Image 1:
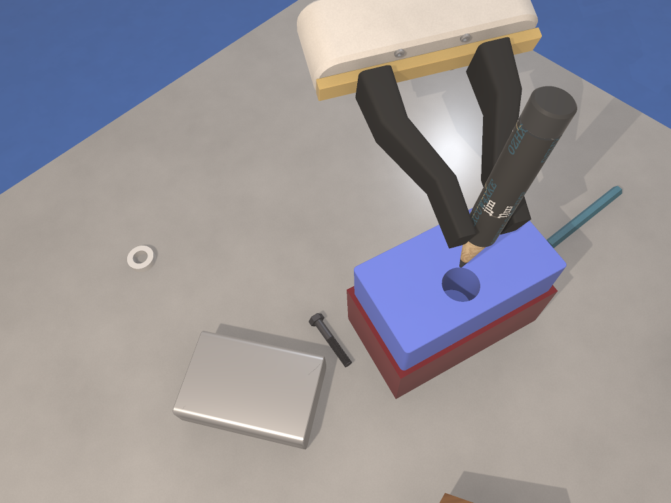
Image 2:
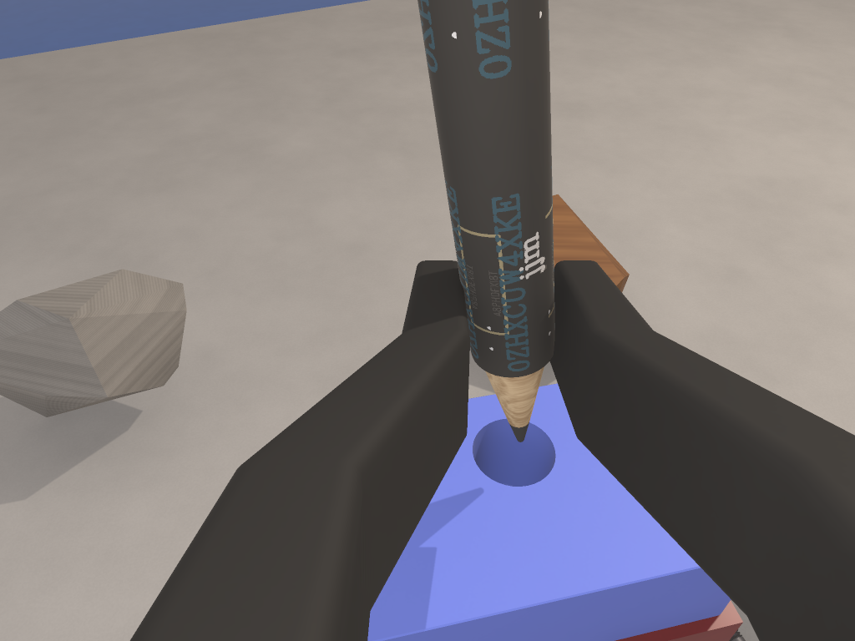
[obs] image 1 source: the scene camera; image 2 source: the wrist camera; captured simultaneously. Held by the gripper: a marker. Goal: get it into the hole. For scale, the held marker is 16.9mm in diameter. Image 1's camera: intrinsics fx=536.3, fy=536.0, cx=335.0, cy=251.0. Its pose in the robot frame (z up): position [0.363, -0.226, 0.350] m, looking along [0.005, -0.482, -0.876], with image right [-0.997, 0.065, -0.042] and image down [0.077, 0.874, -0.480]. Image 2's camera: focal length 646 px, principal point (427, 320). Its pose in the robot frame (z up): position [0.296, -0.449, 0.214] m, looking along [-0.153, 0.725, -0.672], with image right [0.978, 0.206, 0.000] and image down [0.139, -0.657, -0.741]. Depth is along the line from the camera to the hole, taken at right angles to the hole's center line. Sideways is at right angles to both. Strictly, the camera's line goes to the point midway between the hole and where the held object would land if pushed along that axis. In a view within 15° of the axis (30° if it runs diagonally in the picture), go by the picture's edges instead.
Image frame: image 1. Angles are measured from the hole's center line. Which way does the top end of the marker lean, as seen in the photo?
Right
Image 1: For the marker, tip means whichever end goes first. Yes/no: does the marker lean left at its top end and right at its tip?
no
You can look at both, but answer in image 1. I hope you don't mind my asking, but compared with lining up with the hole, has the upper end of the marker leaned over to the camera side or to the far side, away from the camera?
Far side
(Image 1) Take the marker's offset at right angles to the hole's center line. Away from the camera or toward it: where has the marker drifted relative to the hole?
Away from it
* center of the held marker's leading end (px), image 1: (460, 266)
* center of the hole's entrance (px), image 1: (460, 284)
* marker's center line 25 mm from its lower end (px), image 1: (475, 240)
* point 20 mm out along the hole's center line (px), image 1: (467, 267)
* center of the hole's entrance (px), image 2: (513, 451)
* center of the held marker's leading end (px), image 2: (520, 439)
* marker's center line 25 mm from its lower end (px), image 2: (514, 368)
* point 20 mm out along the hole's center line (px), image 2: (521, 398)
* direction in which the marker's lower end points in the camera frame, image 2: [0.15, 0.71, 0.68]
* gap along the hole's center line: 11.8 mm
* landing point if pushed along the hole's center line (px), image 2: (516, 468)
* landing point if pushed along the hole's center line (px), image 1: (457, 276)
